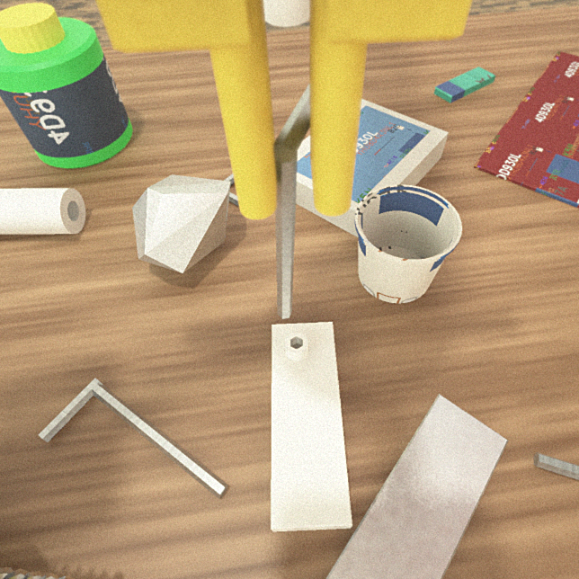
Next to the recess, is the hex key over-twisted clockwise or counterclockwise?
clockwise
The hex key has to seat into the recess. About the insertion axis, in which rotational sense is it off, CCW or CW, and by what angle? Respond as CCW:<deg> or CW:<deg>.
CW:20
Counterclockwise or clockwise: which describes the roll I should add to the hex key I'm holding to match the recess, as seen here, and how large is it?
Counterclockwise, 20°.
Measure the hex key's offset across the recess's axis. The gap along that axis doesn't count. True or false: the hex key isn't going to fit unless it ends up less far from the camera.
False
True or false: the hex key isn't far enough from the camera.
True
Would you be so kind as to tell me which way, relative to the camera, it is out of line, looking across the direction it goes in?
Toward the camera
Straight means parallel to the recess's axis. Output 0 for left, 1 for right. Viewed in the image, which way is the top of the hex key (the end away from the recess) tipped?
1
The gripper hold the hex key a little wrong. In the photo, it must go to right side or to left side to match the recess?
Right side
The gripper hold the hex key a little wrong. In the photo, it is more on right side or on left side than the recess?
Left side
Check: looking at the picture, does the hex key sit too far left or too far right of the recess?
Too far left
